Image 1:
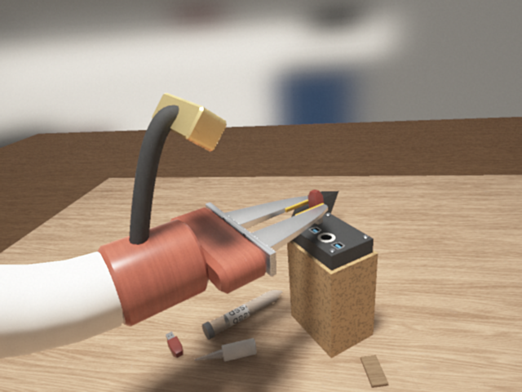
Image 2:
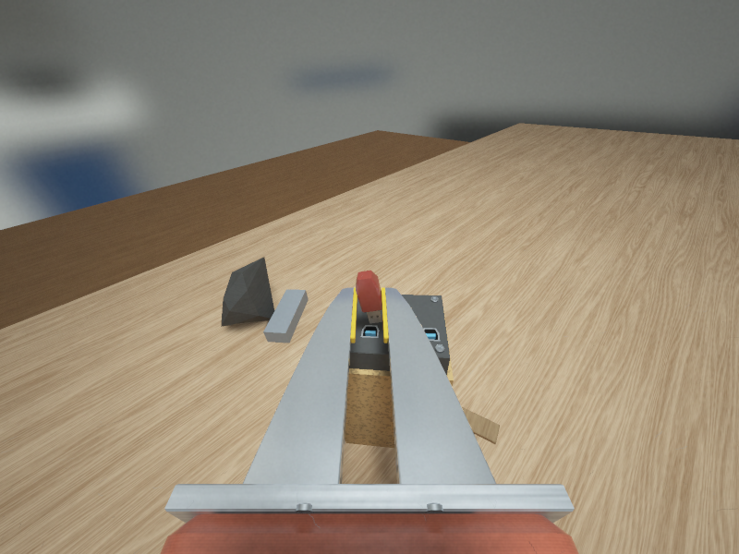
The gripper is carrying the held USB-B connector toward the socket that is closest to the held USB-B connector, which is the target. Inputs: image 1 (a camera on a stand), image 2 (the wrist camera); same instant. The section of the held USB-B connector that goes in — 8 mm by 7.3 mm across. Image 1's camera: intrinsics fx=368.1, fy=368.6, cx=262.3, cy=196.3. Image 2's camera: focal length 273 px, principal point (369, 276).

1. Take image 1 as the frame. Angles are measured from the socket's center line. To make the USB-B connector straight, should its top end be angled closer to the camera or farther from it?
It should be angled closer to the camera.
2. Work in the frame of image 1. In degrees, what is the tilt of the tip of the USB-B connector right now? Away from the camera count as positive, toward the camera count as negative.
-5°
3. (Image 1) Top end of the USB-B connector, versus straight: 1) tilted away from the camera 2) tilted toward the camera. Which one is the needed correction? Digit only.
2
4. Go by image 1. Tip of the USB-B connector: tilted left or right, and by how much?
Right by 6°
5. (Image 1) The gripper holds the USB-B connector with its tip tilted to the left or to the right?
The tip is tilted to the right.
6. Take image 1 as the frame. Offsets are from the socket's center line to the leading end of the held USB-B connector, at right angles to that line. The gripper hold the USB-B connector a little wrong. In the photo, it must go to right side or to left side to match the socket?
Left side
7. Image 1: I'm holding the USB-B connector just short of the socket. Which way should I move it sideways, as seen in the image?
Left.
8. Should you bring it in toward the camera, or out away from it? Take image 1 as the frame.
Out away from it
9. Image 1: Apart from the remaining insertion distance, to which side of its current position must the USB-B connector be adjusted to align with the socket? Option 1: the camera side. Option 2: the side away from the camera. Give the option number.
2
